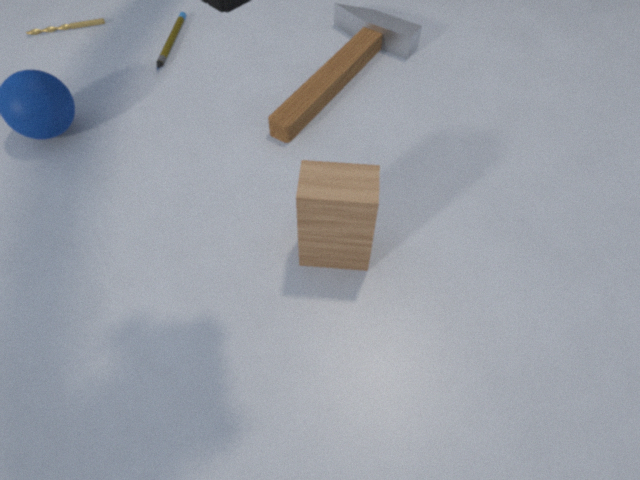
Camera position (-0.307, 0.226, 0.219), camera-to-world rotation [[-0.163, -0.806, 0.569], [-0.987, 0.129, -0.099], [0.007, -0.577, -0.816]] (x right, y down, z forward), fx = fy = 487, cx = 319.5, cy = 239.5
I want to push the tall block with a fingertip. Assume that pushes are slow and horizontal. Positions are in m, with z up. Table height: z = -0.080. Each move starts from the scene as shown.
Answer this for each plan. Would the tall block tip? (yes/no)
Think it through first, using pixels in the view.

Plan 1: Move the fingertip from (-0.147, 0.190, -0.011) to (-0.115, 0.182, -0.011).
Center of mass: (336, 218)
Path: (333, 238) to (337, 195)
The push is 0.069 m up, and the edge of the base is 0.016 m past the center of mass.
Tipping takes table friction over about 0.2, and most tables have more.
Answer: yes

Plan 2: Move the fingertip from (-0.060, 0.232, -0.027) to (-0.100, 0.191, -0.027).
Center of mass: (336, 218)
Path: (252, 160) to (318, 195)
The push is 0.053 m up, and the edge of the base is 0.029 m past the center of mass.
Tipping takes table friction over about 0.5, and most tables have less.
Answer: no
